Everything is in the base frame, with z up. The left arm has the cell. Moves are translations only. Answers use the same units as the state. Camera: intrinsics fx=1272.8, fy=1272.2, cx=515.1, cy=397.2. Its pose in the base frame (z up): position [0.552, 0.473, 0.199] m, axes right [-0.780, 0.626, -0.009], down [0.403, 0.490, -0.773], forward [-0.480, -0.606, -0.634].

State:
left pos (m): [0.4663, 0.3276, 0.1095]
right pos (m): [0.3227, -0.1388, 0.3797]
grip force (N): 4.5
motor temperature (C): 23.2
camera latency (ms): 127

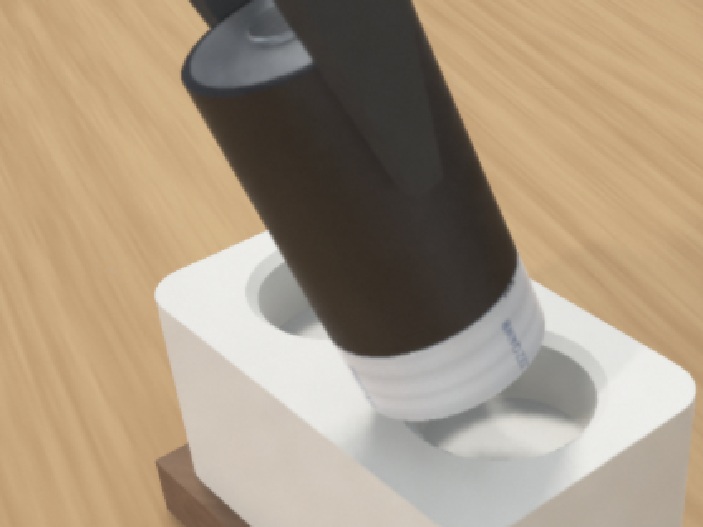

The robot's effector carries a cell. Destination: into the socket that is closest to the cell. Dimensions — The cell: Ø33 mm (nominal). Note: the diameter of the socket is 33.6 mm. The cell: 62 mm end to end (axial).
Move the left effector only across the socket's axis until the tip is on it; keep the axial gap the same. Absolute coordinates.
[0.4571, 0.3290, 0.1095]
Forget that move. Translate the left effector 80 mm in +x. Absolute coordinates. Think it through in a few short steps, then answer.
Now at [0.4663, 0.3276, 0.1095]
Move by [0.0800, 0.0000, 0.0000]
x: 0.4663 + 0.0800 = 0.5463
y: 0.3276 + 0.0000 = 0.3276
z: 0.1095 + 0.0000 = 0.1095
=> [0.5463, 0.3276, 0.1095]
